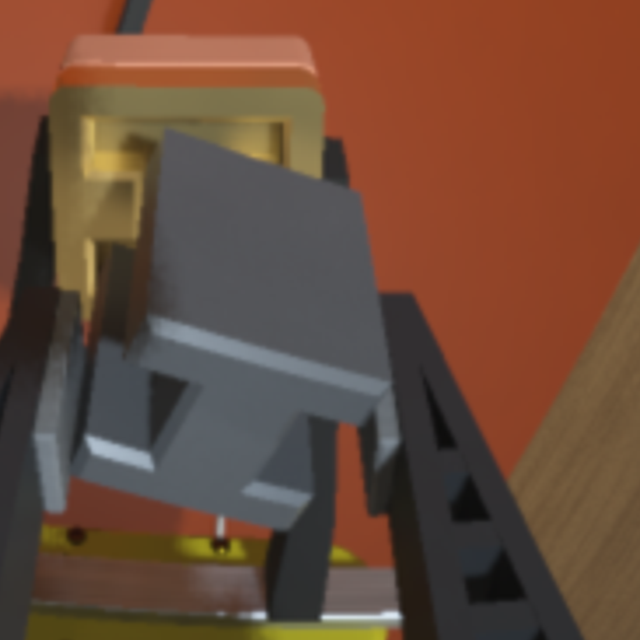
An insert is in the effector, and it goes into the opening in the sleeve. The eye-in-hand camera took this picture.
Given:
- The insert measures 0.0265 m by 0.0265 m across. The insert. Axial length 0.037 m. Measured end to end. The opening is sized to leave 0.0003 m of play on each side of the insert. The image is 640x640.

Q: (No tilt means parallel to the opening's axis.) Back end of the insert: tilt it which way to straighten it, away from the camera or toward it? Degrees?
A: Toward the camera, 9°
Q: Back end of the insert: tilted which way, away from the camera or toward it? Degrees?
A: Away from the camera, 9°
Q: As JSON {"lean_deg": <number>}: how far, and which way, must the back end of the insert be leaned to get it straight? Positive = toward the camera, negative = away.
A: {"lean_deg": 9}
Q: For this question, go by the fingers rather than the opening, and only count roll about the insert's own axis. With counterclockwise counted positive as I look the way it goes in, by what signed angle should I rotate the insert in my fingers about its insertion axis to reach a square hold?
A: 21°
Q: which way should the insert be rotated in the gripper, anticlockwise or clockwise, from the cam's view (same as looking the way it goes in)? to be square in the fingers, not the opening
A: anticlockwise
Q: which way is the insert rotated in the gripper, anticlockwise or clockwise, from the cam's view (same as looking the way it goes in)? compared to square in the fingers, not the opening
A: clockwise
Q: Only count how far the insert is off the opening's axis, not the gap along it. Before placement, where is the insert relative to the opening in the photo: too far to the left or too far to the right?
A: It's too far to the right.
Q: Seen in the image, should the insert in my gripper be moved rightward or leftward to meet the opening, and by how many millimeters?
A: Leftward, 5.3 mm
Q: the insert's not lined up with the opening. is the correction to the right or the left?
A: to the left
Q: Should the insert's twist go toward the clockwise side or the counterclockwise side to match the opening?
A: counterclockwise
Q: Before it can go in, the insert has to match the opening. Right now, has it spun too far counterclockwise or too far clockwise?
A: clockwise
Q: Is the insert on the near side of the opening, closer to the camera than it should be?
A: Yes
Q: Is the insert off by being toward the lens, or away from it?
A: Toward the lens, 3.2 mm.
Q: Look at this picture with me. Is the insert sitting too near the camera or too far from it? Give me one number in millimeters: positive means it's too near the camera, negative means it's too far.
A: +3.2 mm
